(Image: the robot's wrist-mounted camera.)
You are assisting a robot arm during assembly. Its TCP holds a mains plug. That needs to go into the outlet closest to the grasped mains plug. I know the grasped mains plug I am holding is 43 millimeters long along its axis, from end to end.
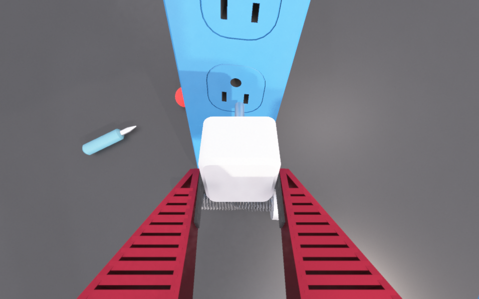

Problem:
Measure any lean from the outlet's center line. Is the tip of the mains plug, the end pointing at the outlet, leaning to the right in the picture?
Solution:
No

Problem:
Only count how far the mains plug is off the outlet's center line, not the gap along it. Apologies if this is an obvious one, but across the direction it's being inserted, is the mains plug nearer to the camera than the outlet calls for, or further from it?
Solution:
further

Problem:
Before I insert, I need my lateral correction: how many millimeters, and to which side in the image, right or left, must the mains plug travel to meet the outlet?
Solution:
3.7 mm, left

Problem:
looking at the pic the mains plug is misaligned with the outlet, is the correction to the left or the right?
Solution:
to the left

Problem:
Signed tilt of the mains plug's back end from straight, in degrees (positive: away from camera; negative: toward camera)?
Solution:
-4°

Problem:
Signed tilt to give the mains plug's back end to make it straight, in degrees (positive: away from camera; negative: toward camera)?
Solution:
+4°

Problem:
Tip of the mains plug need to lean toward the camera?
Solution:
Yes
